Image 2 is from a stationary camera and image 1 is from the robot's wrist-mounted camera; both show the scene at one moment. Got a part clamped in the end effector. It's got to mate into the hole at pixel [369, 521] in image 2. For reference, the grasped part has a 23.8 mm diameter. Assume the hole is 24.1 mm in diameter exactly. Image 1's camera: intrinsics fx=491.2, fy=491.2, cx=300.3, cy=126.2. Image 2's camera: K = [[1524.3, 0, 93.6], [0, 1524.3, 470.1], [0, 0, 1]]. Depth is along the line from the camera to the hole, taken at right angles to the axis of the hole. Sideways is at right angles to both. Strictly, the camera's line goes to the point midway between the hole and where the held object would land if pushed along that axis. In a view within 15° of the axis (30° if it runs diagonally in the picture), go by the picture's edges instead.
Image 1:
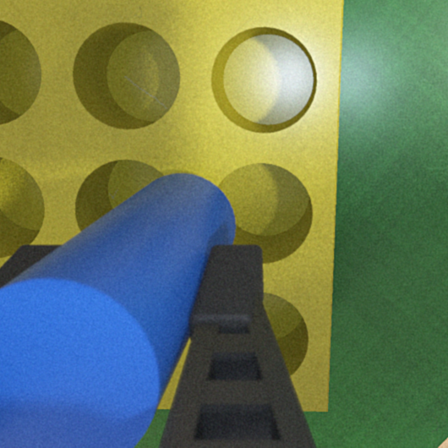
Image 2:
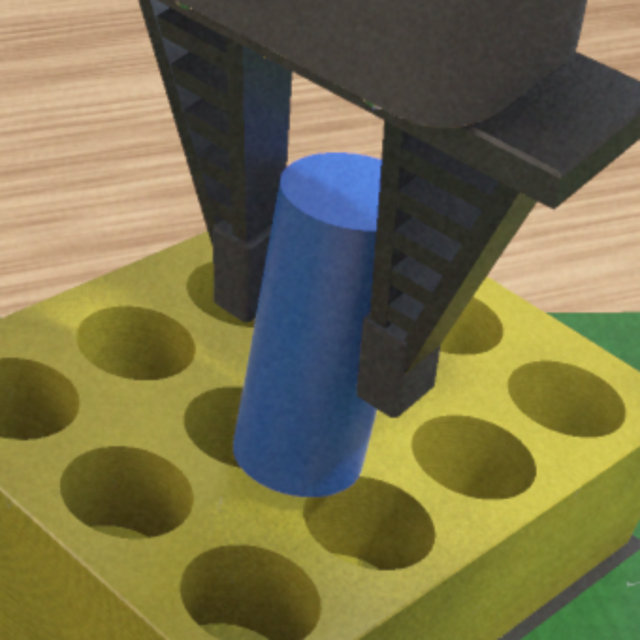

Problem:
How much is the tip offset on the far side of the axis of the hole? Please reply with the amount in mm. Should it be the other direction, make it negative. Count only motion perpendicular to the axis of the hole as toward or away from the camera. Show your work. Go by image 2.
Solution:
Image 2: tip at (298, 453), hole at (369, 521)
Image 1: tip at (182, 225), hole at (261, 213)
Let g be the gap along the axis, d the offset away from image 2's camera, and s the offset to the right in image 2
s ≈ -15.7 mm
In image 2 it looks 7.7 mm out along the axis: 0.75 g + 0.66 d + 0.02 s = 7.7
In image 1 it looks 5.9 mm out along the axis: 0.28 g - 0.72 d - 0.63 s = 5.9
Solving: g = 4.3 mm, d = 7.2 mm
Answer: 7.2
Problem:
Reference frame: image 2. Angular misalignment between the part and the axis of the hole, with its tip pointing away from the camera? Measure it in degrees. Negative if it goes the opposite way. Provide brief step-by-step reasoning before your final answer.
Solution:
If it were straight, the part would be seen about 50° from end-on
It's seen about 51° from end-on
Its tail end leans 51 - 50 = 1° further from the camera, so its tip points nearer to the camera
Answer: -1
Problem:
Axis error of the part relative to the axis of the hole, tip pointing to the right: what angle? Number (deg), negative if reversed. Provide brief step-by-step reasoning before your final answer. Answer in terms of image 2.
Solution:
Tip at (298, 453)
50 mm back along its center line: (348, 217)
If it were straight, that would be at (362, 222)
The difference has a component of 14.5 px to the left
At about 6.26 px/mm, that's 14.5 / 6.26 = 2.3 mm
Its tail end leans asin(2.3 / 50) = 3° that way, so its tip points to the right
Answer: 3
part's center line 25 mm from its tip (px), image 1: (145, 270)
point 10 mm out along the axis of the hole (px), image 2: (382, 481)
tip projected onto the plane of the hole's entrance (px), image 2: (293, 471)
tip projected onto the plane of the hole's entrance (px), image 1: (187, 219)
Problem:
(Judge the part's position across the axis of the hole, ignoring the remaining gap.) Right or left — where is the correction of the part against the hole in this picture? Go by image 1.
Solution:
Right
